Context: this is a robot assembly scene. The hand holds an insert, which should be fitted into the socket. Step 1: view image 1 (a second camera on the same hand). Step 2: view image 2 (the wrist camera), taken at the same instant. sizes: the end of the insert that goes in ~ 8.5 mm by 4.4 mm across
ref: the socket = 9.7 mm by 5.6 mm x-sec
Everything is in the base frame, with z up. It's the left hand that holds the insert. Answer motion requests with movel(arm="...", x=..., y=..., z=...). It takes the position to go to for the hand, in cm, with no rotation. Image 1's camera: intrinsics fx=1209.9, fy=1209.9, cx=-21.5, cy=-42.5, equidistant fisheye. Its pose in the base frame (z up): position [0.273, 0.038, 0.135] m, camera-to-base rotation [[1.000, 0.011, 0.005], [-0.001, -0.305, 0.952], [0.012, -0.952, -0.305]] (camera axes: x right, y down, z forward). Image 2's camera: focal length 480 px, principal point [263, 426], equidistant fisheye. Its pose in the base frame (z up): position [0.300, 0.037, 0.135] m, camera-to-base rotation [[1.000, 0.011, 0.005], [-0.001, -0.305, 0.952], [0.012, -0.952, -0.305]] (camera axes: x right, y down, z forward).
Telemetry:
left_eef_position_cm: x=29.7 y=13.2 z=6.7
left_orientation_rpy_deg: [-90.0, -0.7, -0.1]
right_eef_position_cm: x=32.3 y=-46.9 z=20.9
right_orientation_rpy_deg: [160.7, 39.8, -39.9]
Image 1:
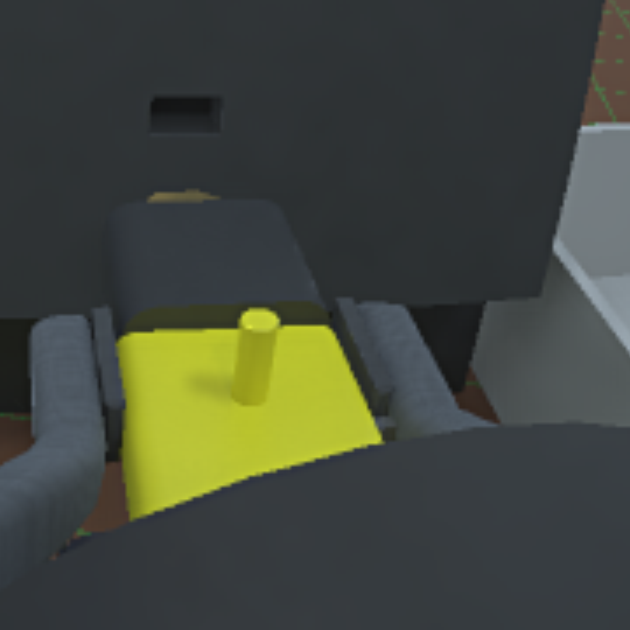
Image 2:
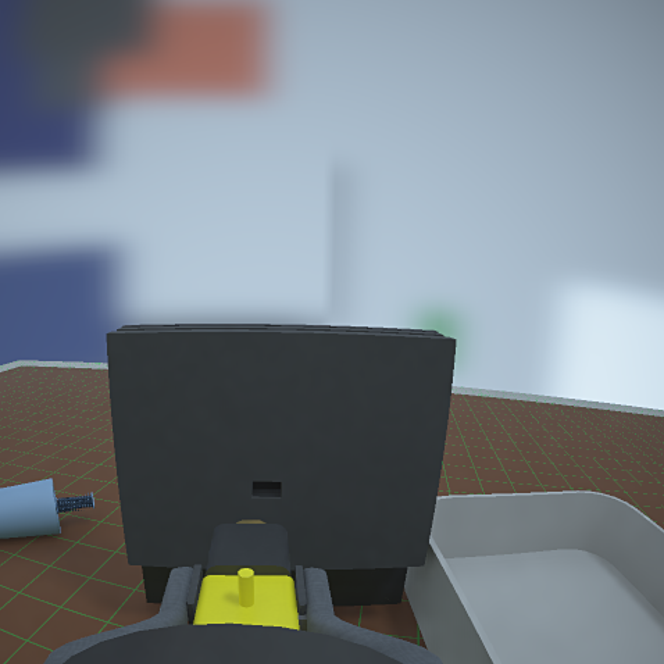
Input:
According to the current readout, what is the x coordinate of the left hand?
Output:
29.7

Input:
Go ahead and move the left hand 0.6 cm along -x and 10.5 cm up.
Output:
movel(arm="left", x=29.1, y=13.2, z=17.2)
